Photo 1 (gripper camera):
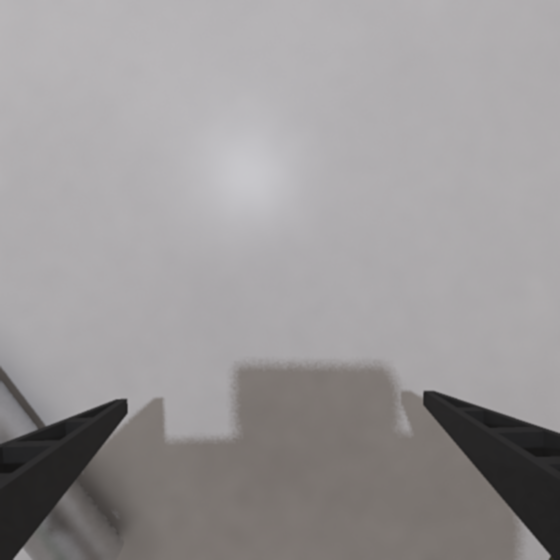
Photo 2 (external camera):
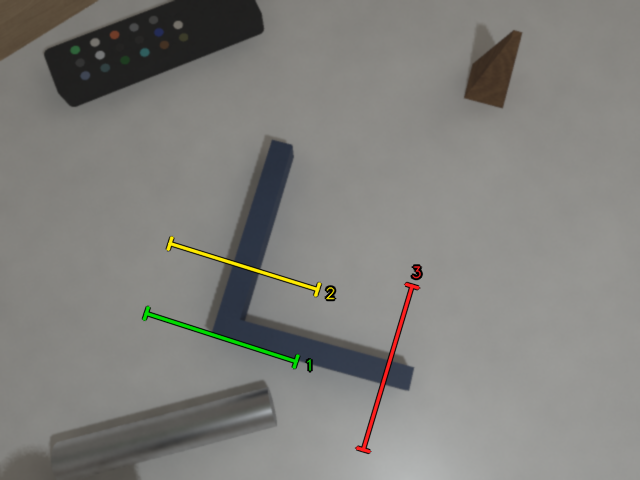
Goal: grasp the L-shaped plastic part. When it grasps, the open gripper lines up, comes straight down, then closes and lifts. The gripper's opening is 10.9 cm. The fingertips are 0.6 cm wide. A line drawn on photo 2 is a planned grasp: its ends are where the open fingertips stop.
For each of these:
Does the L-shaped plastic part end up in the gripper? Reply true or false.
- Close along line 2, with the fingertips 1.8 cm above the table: true
